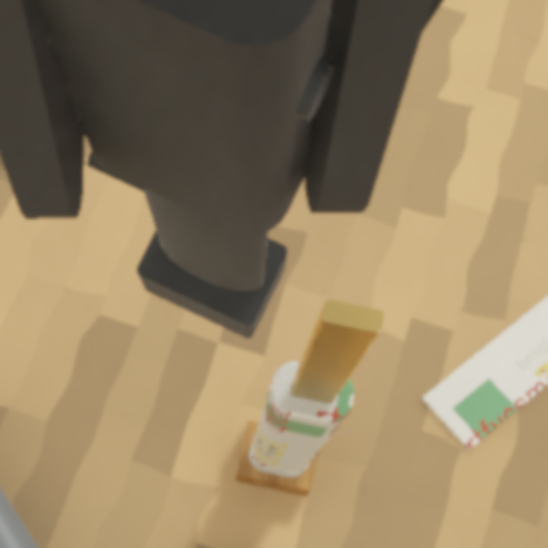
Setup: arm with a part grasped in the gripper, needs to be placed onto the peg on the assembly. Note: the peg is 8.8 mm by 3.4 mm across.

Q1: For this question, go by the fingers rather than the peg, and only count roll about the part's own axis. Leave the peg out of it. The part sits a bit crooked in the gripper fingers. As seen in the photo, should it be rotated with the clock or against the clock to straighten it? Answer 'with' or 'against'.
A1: against
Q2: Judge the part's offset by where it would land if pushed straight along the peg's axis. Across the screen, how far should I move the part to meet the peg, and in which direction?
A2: 20.6 mm to the right
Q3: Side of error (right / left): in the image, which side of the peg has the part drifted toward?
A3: Left
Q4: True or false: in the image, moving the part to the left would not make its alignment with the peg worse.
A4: False
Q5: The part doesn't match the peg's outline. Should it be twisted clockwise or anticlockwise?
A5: anticlockwise
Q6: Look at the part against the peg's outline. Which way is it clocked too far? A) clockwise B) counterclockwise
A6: A
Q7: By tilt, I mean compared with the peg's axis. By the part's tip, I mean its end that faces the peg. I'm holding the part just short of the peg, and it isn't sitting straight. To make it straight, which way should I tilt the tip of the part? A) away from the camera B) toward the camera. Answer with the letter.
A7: B
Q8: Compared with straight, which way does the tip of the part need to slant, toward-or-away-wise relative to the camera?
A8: Toward the camera
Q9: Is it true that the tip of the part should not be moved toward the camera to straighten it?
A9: No
